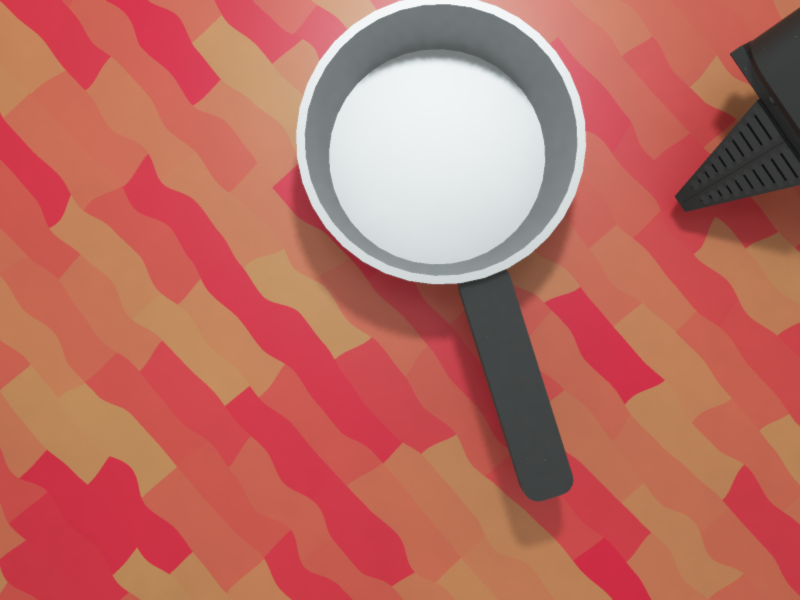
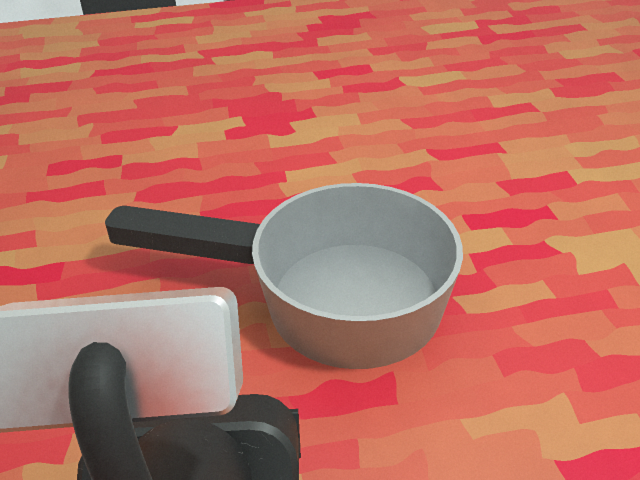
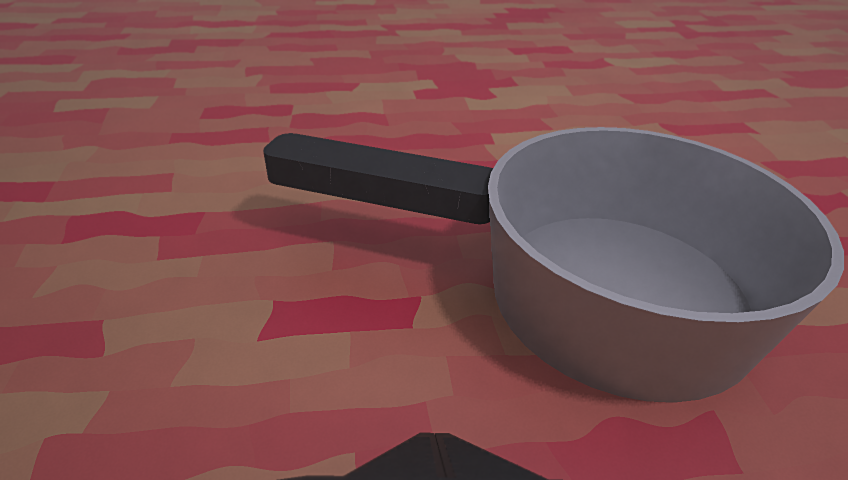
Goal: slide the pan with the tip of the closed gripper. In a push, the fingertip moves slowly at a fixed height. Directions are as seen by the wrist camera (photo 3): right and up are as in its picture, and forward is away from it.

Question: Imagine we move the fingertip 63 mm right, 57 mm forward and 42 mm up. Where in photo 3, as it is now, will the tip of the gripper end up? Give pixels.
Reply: [591, 286]

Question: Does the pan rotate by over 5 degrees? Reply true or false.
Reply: false

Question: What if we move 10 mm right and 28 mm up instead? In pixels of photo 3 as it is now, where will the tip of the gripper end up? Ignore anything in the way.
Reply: [468, 352]

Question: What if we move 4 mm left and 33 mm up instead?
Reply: [419, 334]

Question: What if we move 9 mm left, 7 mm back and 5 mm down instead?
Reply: [403, 473]

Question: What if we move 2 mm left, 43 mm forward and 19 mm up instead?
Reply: [427, 351]
